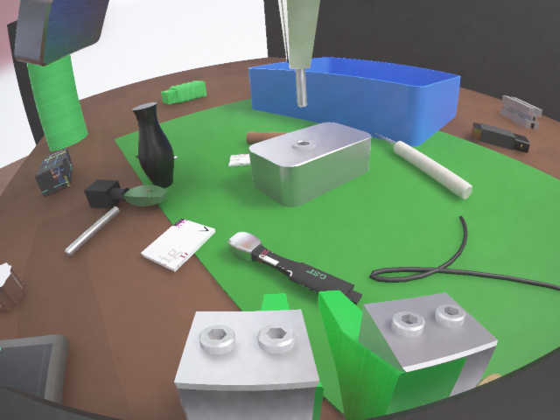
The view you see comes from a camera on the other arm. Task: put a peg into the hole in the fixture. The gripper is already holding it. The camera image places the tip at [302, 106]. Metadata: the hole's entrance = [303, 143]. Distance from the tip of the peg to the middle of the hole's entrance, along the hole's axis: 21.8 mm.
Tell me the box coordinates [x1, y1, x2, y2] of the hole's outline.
[297, 140, 309, 145]
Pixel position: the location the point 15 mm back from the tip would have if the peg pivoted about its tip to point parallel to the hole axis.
[301, 80]
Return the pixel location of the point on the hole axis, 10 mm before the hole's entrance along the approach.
[303, 126]
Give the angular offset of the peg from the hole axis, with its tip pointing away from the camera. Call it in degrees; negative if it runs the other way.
-9
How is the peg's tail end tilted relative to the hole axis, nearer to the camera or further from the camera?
further
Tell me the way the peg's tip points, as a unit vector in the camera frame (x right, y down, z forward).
[0.07, 0.90, 0.43]
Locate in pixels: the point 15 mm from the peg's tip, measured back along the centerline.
[300, 80]
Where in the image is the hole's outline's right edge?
[309, 142]
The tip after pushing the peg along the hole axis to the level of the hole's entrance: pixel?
[303, 142]
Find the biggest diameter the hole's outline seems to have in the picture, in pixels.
12
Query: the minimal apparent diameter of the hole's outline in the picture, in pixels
4
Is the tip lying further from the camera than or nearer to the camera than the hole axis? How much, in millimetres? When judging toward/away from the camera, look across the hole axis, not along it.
1.4 mm further
